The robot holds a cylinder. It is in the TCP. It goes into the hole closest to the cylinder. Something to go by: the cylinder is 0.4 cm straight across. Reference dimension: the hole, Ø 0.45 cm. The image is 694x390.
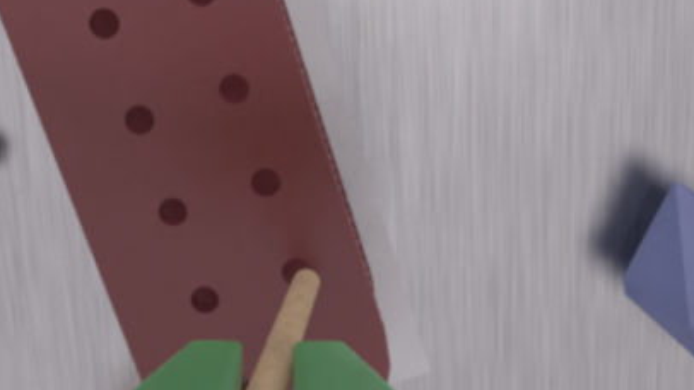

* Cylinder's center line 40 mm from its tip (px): (275, 367)
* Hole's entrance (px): (296, 272)
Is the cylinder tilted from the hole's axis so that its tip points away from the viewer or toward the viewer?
Away
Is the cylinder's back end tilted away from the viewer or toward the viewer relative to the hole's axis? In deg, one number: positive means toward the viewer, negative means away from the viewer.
+5.2
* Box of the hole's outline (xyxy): [281, 258, 310, 285]
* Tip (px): (306, 282)
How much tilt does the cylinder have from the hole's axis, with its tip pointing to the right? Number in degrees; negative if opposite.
+6.0
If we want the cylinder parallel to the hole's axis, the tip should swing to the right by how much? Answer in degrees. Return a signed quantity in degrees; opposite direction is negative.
-6.0
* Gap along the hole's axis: 2.4 mm
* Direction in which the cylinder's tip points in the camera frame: [0.13, -0.17, 0.98]
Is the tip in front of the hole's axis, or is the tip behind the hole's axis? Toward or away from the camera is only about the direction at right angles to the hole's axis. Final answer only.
Behind
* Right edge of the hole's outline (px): (310, 271)
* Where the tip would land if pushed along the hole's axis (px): (306, 276)
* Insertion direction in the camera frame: [0.02, -0.26, 0.97]
